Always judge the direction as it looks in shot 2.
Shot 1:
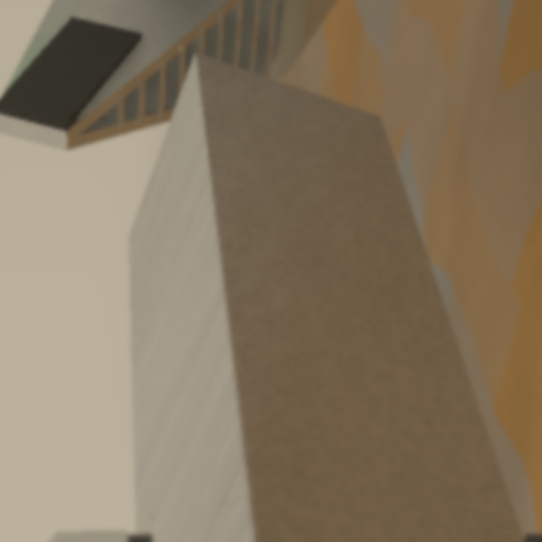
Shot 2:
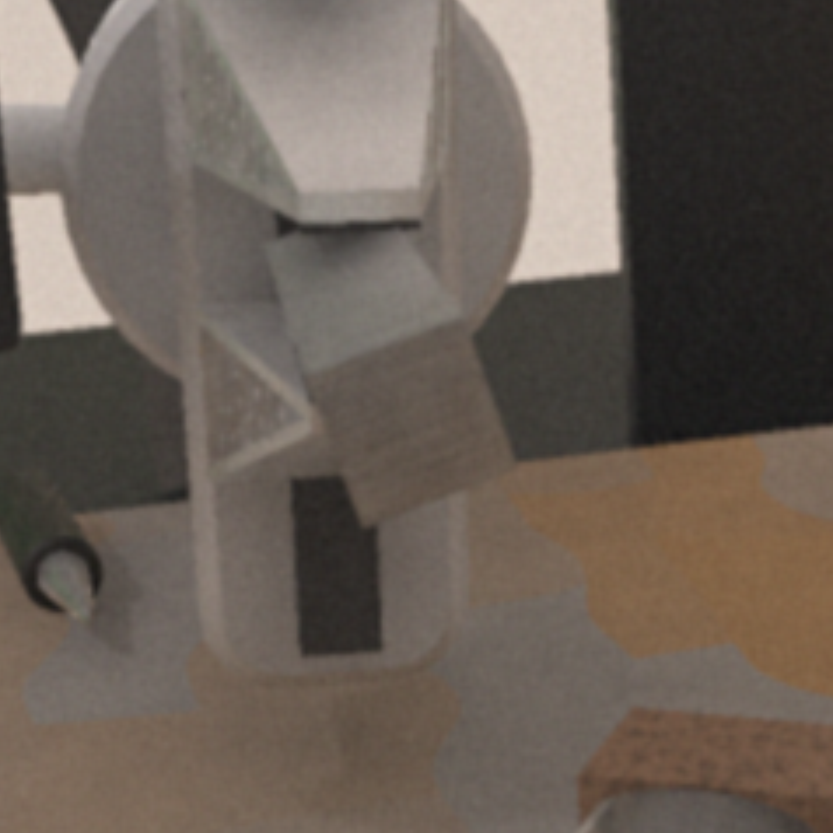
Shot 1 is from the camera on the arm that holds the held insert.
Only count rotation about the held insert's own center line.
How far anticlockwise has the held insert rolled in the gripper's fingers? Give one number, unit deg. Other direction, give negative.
18
